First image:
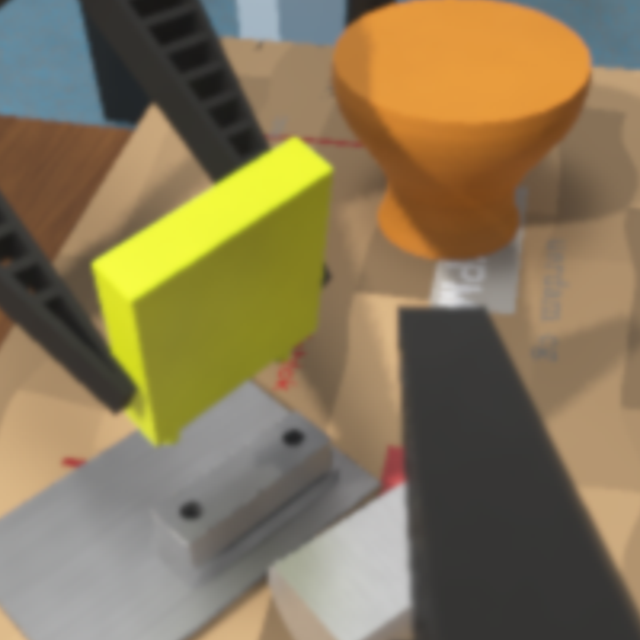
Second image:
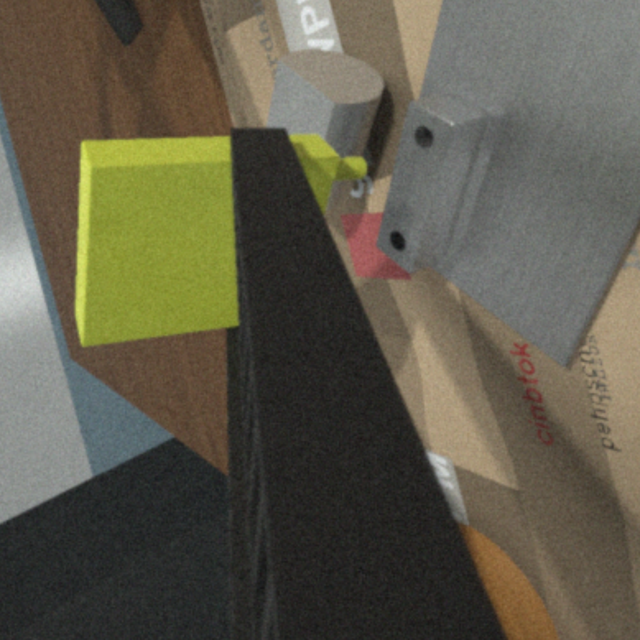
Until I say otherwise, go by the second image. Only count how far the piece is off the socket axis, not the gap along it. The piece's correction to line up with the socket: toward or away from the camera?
Away

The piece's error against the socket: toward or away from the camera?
Toward

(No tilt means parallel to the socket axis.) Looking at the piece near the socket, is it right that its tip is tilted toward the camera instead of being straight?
Yes

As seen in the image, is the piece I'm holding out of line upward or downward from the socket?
downward

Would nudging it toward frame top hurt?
No

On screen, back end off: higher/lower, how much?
Higher, 14°

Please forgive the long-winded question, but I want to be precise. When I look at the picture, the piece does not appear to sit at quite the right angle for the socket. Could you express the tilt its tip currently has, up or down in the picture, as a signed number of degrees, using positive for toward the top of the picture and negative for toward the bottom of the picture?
-14°

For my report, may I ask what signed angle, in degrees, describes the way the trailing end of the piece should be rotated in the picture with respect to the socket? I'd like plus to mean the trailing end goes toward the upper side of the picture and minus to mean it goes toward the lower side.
-14°
